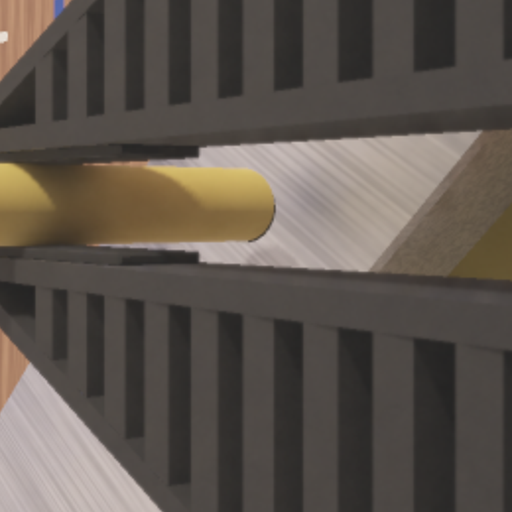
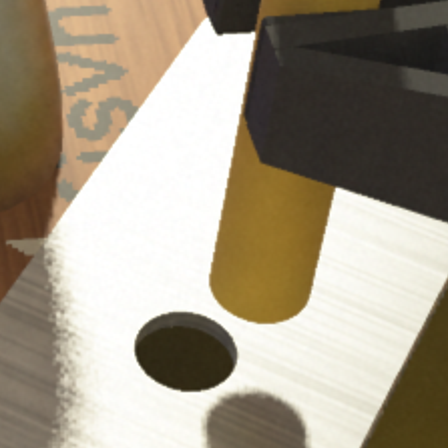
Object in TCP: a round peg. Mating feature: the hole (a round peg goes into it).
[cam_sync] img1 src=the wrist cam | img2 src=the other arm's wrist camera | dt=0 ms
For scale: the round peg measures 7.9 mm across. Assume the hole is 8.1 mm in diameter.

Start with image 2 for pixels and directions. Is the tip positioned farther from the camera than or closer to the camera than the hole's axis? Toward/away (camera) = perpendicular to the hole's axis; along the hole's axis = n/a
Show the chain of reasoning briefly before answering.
Image 2: tip at (259,284), hole at (185,350)
Image 1: tip at (241,204), hole at (243,207)
Let g be the gap along the axis, d the offset away from image 2's camera, and s the offset to the right in image 2
s ≈ 4.6 mm
In image 2 it looks 6.0 mm out along the axis: 0.65 g + 0.76 d - 0.01 s = 6.0
In image 1 it looks 0.2 mm out along the axis: 0.63 g - 0.3 d - 0.71 s = 0.2
Solving: g = 6.6 mm, d = 2.3 mm
Final answer: Farther
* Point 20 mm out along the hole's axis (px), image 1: (110,208)
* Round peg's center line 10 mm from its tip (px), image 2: (279,194)
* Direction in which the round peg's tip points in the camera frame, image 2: [-0.12, 0.75, 0.66]
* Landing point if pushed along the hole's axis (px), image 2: (247,340)
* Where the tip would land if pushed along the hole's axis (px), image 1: (283,204)

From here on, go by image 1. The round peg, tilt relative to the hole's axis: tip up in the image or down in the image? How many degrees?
0°
